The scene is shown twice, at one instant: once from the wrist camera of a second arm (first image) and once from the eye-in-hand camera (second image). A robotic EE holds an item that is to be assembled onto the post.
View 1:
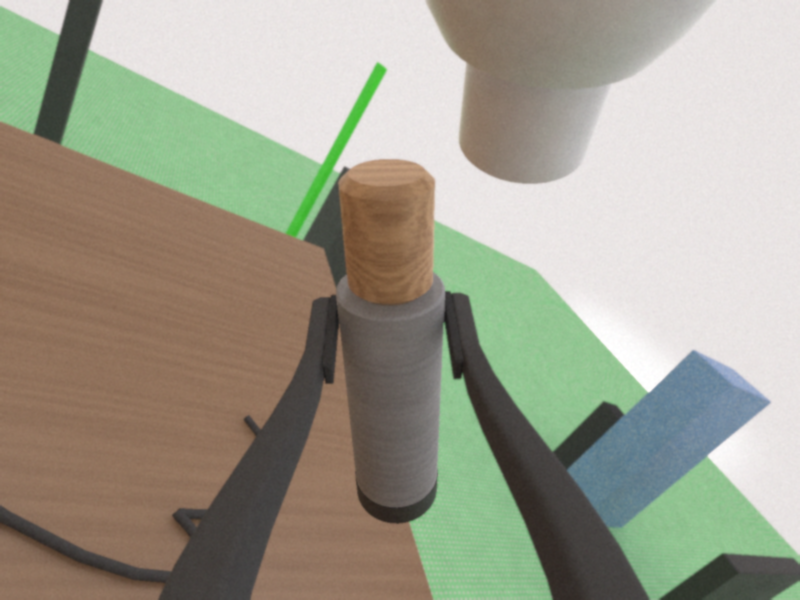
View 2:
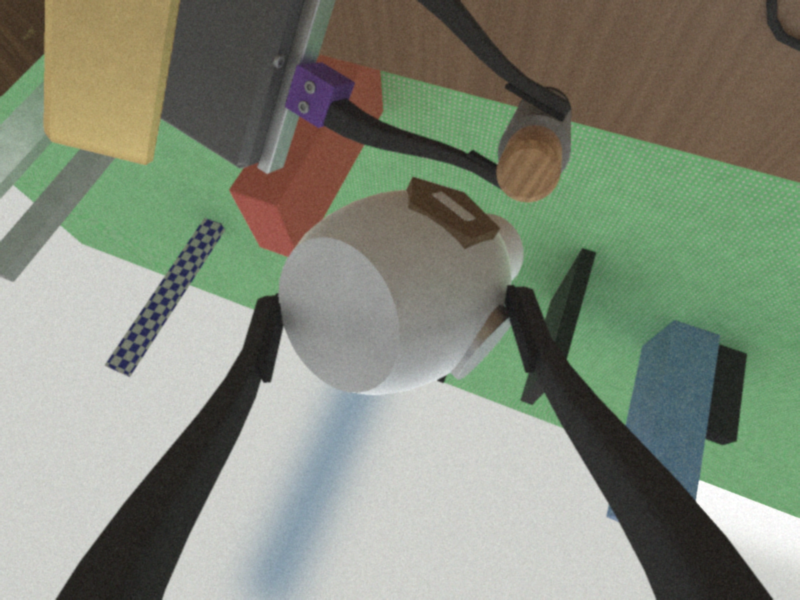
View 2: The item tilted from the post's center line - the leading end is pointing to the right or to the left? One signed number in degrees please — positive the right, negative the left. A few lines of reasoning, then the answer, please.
Leading end at (487, 251)
50 mm back along its center line: (398, 289)
If it were straight, that would be at (458, 335)
The difference has a component of 70.8 px to the left
At about 4.09 px/mm, that's 70.8 / 4.09 = 17.3 mm
Its back end leans asin(17.3 / 50) = 20° that way, so its leading end points to the right
Answer: 20
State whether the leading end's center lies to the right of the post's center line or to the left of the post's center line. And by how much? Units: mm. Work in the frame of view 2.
Left, 4.6 mm
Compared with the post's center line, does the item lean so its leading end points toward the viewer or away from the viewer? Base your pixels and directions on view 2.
Away
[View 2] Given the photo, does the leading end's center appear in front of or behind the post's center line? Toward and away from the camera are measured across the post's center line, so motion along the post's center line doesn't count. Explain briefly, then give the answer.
View 2: leading end at (487, 251), post at (527, 174)
View 1: leading end at (521, 141), post at (386, 171)
Let g be the gap along the axis, d the offset away from view 2's camera, and s the offset to the right in view 2
s ≈ -4.6 mm
In view 2 it looks 26.1 mm out along the axis: 0.27 g + 0.96 d + 0.05 s = 26.1
In view 1 it looks 5.0 mm out along the axis: 0.94 g + 0.09 d + 0.33 s = 5.0
Solving: g = 4.4 mm, d = 26.2 mm
Answer: Behind
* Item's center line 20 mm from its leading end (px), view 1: (545, 38)
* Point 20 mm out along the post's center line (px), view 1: (383, 58)
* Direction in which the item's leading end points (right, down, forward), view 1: [0.01, 0.56, 0.83]
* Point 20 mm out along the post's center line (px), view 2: (522, 194)
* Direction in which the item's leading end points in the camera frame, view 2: [0.58, -0.27, 0.77]
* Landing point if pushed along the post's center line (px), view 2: (489, 245)
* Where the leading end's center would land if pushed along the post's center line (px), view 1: (518, 163)
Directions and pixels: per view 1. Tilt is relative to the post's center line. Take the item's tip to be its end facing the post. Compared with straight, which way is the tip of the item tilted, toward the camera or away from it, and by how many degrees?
Away from the camera, 21°
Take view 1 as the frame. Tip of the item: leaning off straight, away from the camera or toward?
Away
